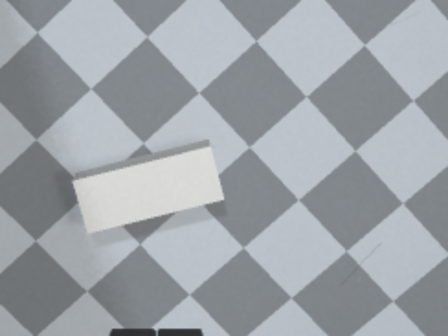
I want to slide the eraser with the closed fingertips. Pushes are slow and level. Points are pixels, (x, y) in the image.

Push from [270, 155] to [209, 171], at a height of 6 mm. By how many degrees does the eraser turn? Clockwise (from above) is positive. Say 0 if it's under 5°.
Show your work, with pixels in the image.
In the image, it goes mostly left.
The center of mass is at [148, 185].
The push's line passes through the center of mass.
Pushing left, through the center of mass, slides it with almost no turn.
Answer: 0
